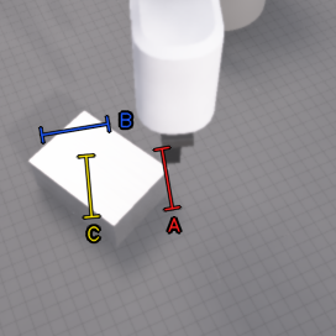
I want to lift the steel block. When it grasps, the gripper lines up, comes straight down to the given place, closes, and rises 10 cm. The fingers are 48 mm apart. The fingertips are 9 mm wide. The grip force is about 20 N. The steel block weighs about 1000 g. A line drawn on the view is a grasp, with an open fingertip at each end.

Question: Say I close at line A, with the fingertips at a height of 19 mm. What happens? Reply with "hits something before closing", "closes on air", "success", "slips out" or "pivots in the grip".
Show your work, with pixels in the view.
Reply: Open fingertips: (161, 148) and (172, 208)
Way in: clear.
The fingers overlap it by 13 mm from their tips.
They meet a corner or a slope.
That's too steep for friction to hold.
Answer: slips out
